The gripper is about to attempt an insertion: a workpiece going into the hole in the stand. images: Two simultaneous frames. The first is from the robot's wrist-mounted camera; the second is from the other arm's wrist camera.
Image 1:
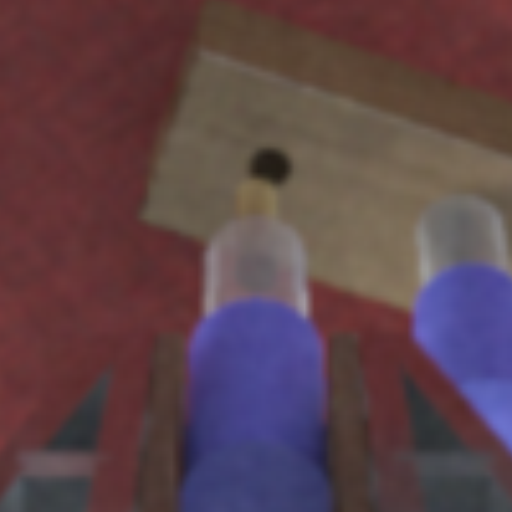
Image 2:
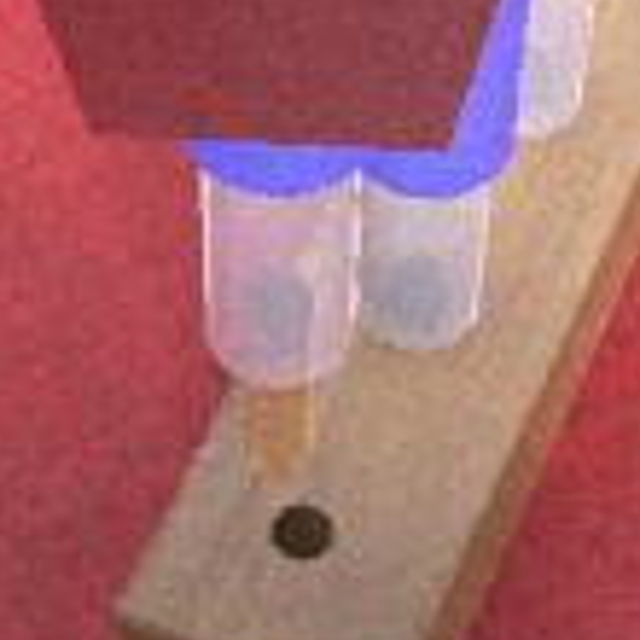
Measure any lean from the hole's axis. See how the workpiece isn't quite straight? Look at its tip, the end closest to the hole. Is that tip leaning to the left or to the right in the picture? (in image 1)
Left
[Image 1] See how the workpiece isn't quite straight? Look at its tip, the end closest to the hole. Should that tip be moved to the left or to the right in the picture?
Right
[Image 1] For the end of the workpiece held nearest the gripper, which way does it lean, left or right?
right
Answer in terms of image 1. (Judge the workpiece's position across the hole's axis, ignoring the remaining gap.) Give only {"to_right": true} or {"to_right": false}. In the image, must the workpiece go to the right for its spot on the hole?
{"to_right": true}
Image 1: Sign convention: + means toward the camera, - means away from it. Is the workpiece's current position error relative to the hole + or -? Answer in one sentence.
The error is +.
